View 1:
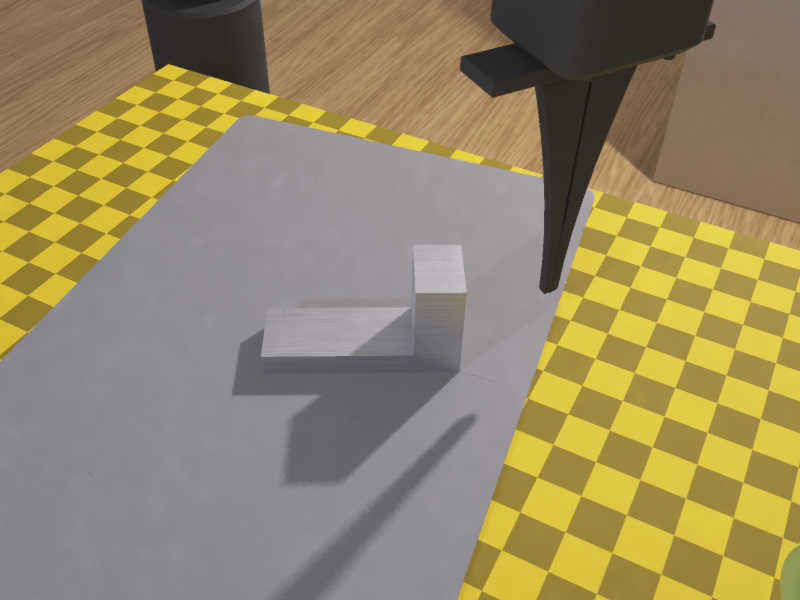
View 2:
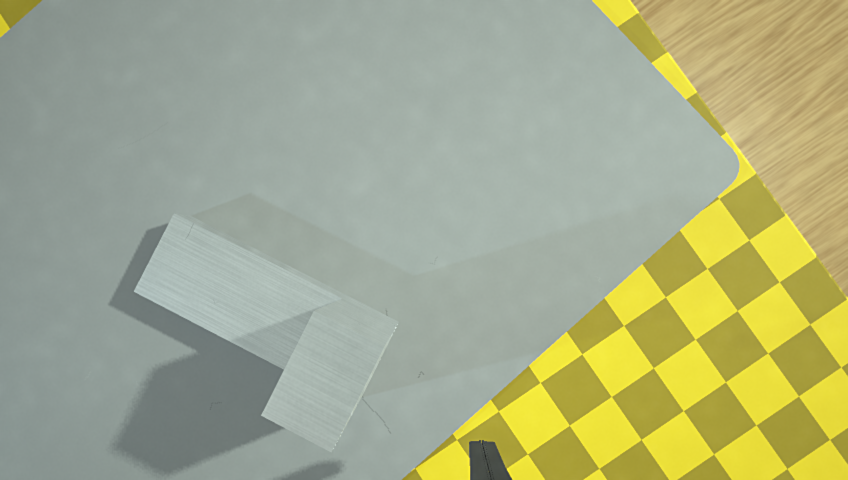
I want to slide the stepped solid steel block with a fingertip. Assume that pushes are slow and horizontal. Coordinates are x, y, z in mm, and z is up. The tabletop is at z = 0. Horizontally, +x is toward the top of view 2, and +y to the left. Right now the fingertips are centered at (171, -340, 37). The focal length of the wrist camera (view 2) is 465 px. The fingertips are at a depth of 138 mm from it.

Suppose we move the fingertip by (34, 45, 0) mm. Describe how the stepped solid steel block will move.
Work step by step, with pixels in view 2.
The push goes from (481, 446) to (332, 330).
In view 2, it goes mostly left.
The center of mass is at (297, 330). Projected to the push's height, it's at (277, 340).
The push's line passes above the center of mass.
Pushing left, above the center of mass, turns it counterclockwise.
Answer: It slides, and turns counterclockwise by about 15° (seen from above).
